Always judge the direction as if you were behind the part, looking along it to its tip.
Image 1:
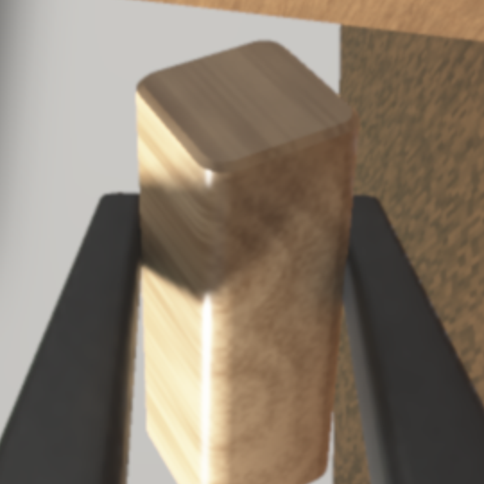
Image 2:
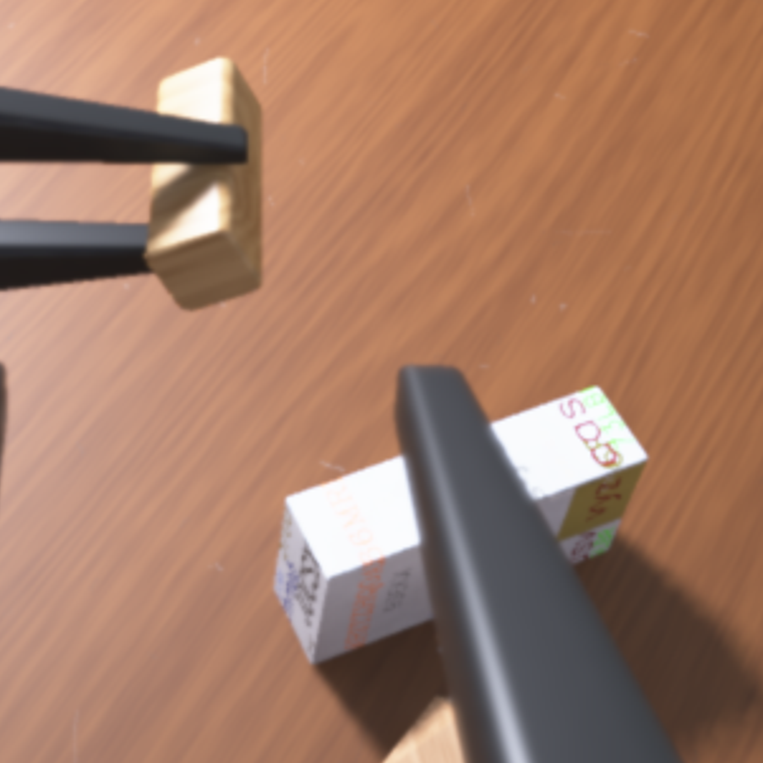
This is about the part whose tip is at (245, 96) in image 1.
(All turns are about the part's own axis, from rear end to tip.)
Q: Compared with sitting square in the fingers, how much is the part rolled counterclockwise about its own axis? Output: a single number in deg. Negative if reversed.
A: -29

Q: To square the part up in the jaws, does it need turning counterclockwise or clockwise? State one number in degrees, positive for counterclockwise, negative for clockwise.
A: +29
